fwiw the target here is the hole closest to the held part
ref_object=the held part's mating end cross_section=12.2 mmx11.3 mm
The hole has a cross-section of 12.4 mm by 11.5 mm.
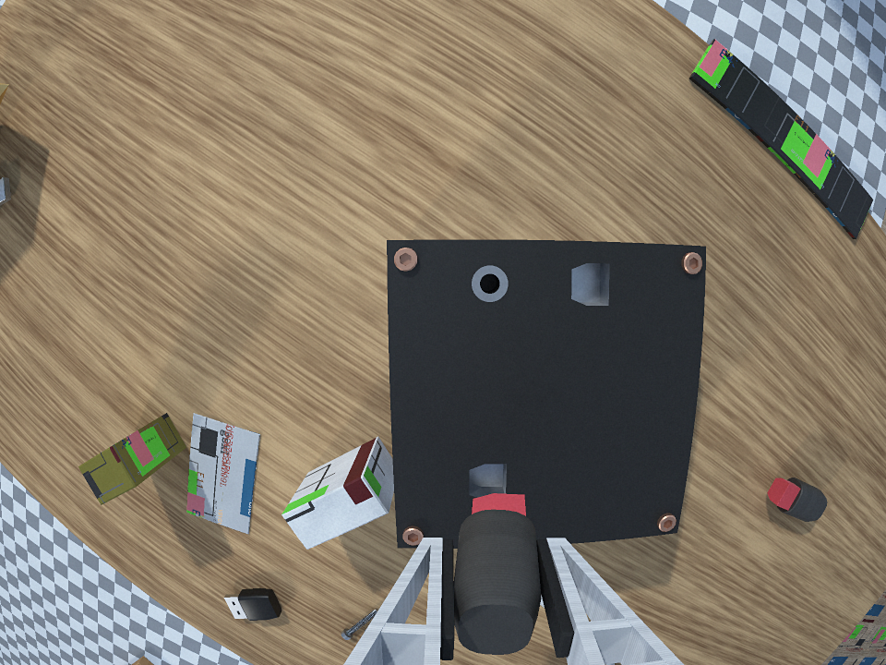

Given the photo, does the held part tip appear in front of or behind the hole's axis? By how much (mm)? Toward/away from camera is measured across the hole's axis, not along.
In front, 12.1 mm

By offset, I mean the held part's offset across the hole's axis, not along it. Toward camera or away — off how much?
12.1 mm toward the camera.

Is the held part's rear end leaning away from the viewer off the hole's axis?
Yes

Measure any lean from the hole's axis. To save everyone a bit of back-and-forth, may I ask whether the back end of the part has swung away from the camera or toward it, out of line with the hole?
Away

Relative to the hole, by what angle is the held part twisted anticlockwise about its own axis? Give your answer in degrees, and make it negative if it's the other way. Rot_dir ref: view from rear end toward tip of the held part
-2.2

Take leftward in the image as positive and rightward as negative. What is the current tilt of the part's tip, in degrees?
-6.2°
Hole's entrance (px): (487, 482)
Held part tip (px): (497, 514)
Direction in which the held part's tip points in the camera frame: [0.07, -0.29, 0.95]
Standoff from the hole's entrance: 42.6 mm
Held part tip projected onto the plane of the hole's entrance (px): (484, 446)
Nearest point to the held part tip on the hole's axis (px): (500, 558)
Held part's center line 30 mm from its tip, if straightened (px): (511, 595)
